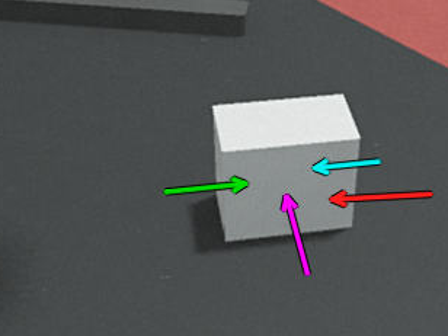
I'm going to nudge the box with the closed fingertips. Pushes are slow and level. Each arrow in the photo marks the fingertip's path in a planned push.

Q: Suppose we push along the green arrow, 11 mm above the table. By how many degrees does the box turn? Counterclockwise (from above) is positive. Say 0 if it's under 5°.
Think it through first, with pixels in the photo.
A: The push goes from [166, 191] to [245, 183].
In the photo, it goes mostly right.
The center of mass is at [284, 168]. Projected to the push's height, it's at [283, 194].
The push's line passes above the center of mass.
Pushing right, above the center of mass, turns it clockwise.
Answer: -9
